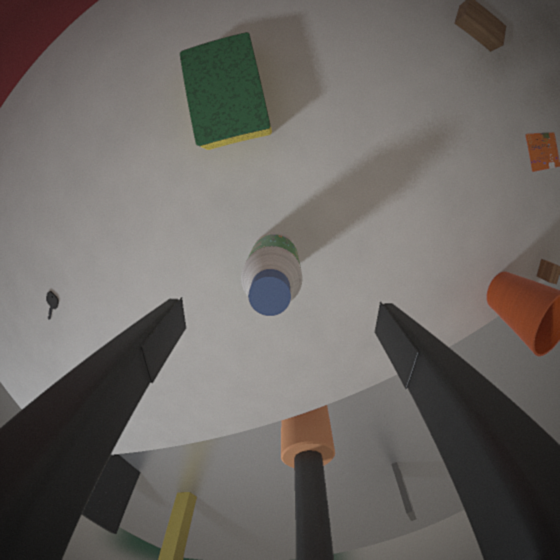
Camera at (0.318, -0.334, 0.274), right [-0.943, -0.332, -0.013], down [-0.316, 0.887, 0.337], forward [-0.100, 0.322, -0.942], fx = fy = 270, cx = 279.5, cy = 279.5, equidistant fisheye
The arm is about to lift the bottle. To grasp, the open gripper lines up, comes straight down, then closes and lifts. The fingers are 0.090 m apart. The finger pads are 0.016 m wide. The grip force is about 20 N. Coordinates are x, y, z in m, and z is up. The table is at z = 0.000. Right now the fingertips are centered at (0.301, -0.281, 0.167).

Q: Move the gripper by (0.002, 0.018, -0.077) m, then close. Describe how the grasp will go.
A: It's held firmly, and lifts cleanly.

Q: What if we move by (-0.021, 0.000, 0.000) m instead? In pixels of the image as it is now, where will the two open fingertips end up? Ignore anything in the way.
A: (226, 327) and (411, 328)

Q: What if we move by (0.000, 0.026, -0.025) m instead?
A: (190, 330) and (343, 335)

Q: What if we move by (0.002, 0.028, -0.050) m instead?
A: (198, 313) and (332, 317)

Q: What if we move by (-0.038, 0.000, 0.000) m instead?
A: (261, 338) and (434, 336)

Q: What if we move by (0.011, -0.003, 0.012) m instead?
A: (153, 310) and (367, 316)

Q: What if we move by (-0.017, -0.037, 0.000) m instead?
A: (240, 251) and (439, 259)

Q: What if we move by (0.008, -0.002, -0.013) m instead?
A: (179, 293) and (358, 297)

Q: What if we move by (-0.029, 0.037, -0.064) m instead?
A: (240, 328) and (360, 330)
